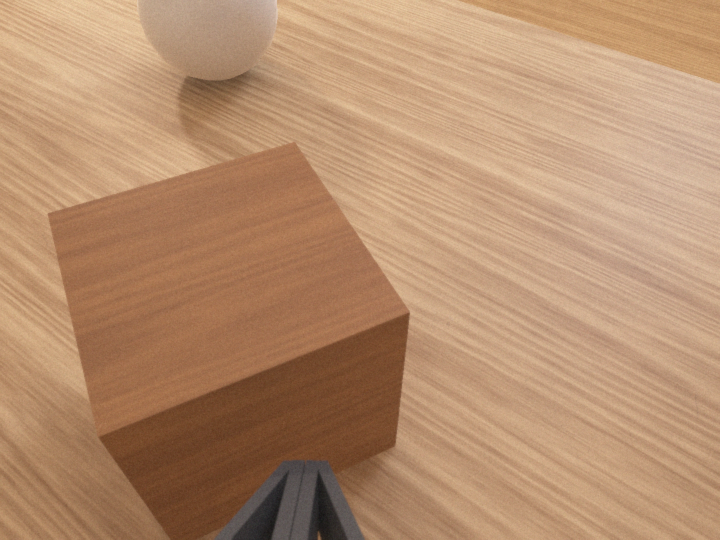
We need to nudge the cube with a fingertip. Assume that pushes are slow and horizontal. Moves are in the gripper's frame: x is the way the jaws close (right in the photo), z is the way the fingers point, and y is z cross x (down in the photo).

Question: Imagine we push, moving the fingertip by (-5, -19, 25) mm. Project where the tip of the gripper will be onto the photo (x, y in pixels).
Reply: (293, 352)

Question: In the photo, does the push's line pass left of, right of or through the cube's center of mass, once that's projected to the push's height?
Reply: Right of it

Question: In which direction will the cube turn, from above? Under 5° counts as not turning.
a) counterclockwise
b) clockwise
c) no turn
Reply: a

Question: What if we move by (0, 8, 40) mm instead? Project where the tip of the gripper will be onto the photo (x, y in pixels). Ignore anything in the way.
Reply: (319, 433)

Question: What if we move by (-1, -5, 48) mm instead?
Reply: (318, 372)
